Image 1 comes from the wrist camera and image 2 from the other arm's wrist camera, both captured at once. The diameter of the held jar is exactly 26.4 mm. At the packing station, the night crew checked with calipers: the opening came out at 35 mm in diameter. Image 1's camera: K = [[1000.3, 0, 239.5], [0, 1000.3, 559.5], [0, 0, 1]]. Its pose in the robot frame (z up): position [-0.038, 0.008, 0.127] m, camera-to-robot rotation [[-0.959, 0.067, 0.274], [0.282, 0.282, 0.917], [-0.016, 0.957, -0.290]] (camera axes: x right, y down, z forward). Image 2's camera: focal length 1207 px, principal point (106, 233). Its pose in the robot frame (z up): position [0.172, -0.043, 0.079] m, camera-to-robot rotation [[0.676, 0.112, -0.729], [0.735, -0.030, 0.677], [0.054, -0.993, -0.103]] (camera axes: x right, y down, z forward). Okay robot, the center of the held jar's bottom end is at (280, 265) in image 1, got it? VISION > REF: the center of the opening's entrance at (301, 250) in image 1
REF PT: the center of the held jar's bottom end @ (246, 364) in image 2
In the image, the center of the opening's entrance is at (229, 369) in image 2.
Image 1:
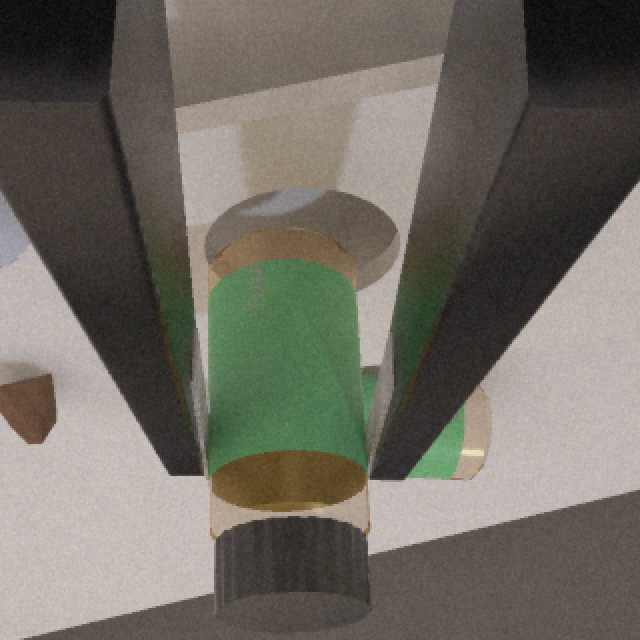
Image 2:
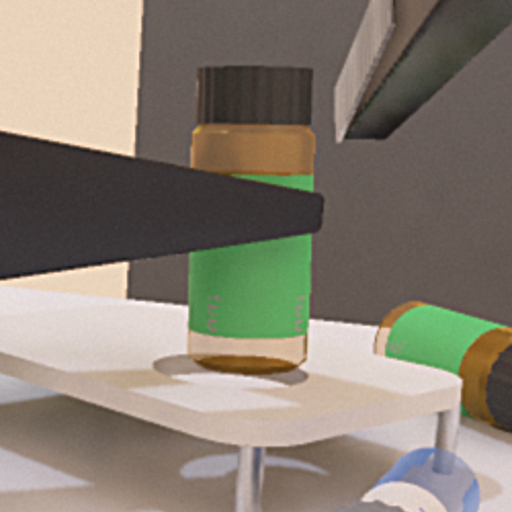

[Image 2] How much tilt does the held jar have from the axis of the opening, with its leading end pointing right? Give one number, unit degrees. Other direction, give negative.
2

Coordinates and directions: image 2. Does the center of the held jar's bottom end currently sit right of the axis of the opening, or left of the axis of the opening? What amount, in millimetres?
Right, 3.6 mm

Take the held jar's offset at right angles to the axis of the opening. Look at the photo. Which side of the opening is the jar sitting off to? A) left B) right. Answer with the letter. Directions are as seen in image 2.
B

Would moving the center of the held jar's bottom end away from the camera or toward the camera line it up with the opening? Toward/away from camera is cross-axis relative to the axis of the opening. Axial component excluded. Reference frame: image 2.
Away
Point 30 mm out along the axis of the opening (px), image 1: (302, 403)
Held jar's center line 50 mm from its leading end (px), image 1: (289, 525)
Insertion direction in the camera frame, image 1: [0.02, -0.96, 0.29]
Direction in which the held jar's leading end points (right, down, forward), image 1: [-0.02, -0.95, 0.31]
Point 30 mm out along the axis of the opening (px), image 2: (238, 236)
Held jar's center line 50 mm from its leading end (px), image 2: (252, 138)
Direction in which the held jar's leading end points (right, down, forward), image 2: [-0.02, 1.00, 0.09]
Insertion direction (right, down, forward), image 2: [-0.05, 0.99, 0.10]
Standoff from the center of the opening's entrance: 1.9 mm
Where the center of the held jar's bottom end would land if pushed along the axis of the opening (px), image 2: (246, 372)
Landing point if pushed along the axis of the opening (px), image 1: (280, 256)

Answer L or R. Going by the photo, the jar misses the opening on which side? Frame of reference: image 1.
L

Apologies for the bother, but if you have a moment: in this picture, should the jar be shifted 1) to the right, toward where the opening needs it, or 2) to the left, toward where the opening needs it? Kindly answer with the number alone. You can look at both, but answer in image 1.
1

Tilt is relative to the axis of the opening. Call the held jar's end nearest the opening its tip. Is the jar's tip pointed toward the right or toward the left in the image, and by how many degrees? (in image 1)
Toward the left, 2°

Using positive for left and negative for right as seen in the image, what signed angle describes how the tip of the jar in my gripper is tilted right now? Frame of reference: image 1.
2°
